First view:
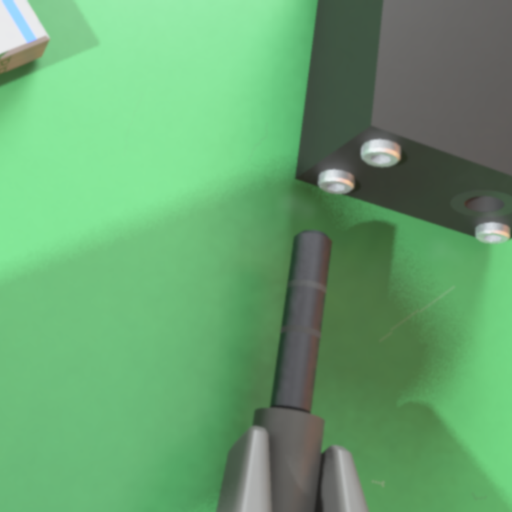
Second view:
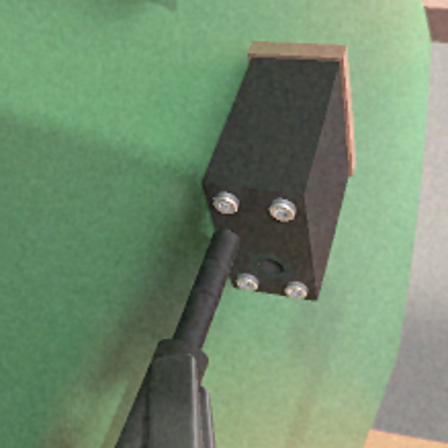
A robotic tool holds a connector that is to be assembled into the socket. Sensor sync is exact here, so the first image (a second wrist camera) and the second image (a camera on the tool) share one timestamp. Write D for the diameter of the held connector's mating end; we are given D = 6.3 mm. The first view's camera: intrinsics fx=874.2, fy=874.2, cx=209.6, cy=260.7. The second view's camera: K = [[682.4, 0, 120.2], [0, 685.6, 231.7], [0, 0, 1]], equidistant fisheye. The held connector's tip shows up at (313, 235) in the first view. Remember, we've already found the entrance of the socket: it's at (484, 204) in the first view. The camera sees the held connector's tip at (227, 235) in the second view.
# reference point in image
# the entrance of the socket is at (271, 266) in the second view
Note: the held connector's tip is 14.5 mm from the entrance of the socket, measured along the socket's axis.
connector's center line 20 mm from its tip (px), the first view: (297, 352)
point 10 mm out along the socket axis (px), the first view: (481, 256)
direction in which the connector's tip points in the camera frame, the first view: [0.16, -0.93, 0.33]
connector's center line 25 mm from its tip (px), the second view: (191, 331)
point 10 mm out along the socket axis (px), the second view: (261, 297)
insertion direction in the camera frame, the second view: [0.37, -0.78, 0.50]
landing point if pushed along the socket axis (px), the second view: (245, 186)
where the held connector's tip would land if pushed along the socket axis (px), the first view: (322, 155)
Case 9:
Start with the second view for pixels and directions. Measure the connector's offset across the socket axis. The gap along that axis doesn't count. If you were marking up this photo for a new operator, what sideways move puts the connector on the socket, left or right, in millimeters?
Right, 12.5 mm
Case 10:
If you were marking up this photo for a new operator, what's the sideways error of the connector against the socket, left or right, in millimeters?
Left, 12.5 mm
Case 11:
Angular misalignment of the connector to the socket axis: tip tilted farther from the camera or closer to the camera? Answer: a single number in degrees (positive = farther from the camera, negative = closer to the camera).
1
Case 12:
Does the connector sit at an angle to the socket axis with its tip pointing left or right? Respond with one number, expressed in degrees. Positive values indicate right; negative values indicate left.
0
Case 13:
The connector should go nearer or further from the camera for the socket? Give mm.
Further, 29.4 mm.
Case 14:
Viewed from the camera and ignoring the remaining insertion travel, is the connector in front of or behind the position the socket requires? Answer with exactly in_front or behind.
in_front
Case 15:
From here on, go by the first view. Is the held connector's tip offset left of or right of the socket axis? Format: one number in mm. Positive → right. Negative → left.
-28.0
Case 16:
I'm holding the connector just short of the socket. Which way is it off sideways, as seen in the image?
Left.
